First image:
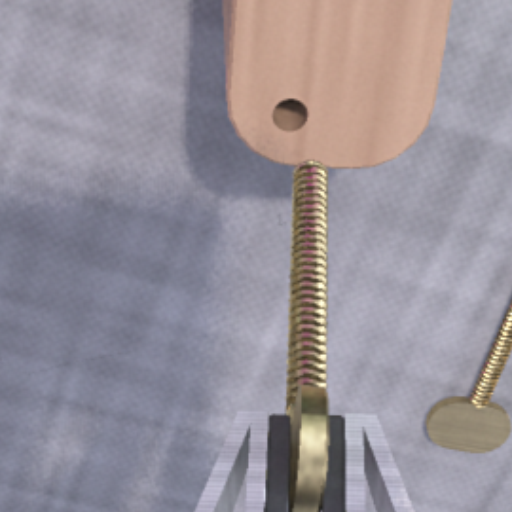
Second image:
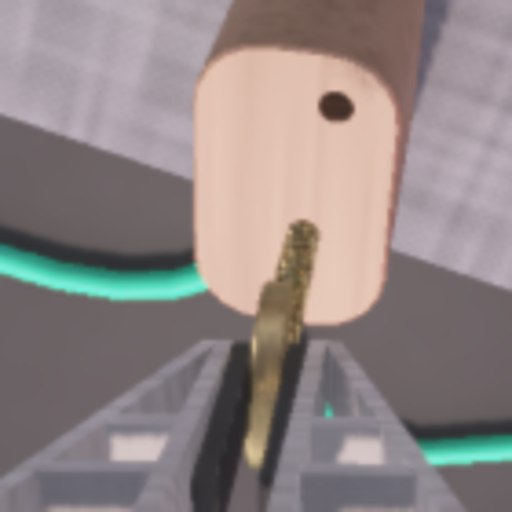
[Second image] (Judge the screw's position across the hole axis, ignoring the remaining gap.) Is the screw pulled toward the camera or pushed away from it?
pushed

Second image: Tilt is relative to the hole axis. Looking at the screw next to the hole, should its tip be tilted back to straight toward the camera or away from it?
Its tip should be tilted back toward the camera.

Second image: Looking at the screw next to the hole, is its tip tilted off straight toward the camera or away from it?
Its tip is tilted off away from the camera.
